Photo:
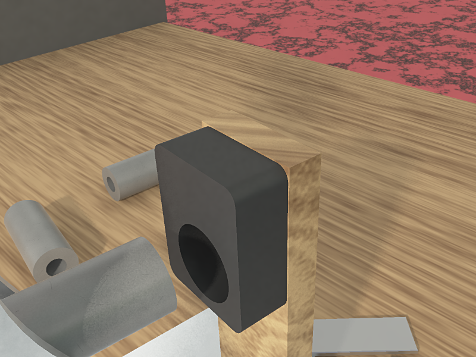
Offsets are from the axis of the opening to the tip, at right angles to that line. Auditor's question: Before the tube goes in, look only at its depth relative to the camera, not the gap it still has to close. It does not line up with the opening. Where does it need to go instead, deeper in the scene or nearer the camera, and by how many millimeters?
Nearer the camera, 6 mm
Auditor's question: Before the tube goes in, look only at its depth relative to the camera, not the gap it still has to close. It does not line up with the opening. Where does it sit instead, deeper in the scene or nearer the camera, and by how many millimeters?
Deeper in the scene, 6 mm
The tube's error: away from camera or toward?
Away from the camera.
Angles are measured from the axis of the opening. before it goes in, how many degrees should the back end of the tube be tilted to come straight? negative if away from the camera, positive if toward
+4°
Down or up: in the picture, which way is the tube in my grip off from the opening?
up
